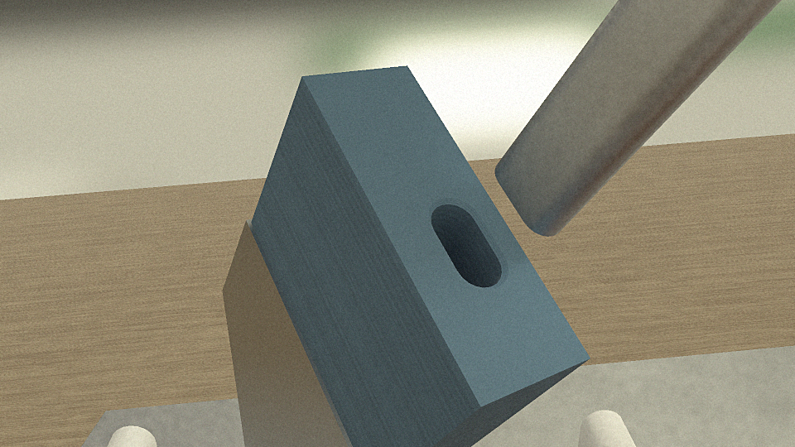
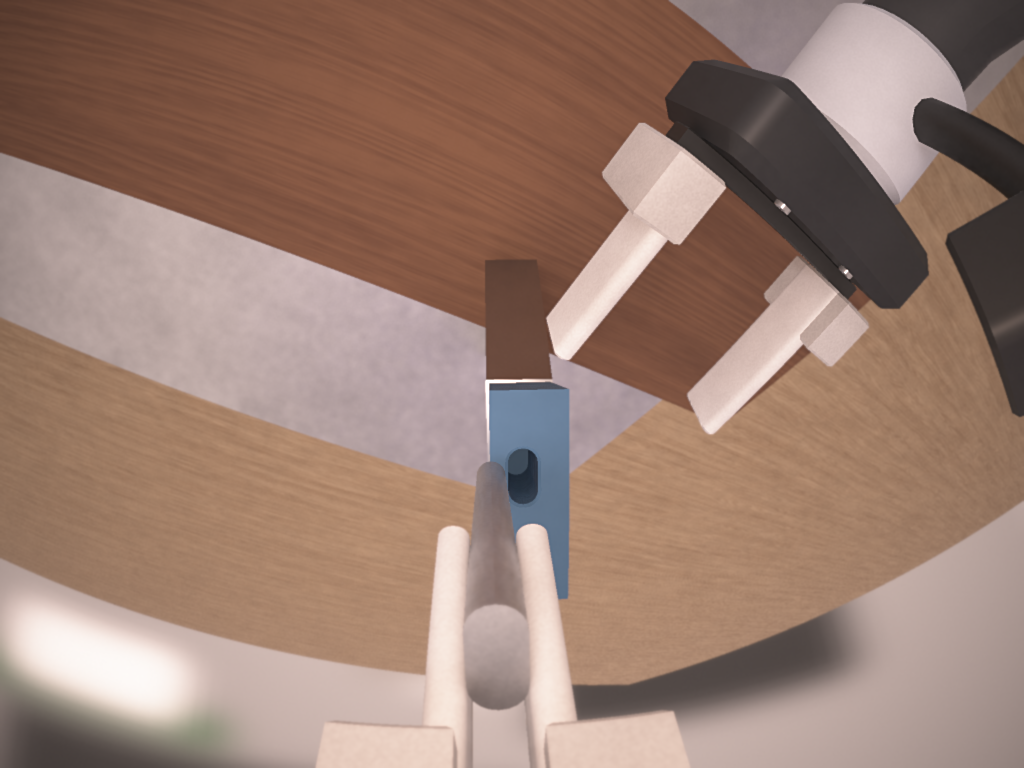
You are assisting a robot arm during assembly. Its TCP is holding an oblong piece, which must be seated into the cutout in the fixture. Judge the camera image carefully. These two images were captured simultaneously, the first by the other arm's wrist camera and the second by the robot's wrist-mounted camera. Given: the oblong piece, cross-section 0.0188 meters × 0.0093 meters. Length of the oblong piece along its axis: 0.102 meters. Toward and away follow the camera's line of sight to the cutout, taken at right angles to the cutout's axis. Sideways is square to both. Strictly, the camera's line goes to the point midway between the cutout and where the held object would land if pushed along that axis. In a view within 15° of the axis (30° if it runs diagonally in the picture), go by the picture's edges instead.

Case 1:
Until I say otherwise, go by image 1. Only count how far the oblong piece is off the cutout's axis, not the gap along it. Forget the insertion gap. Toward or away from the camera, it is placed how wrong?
Too far away from the camera
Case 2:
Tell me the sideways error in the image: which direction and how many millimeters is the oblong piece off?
Right, 3.5 mm
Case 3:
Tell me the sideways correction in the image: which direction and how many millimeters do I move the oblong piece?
Left, 3.5 mm
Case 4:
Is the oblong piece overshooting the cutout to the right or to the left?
right
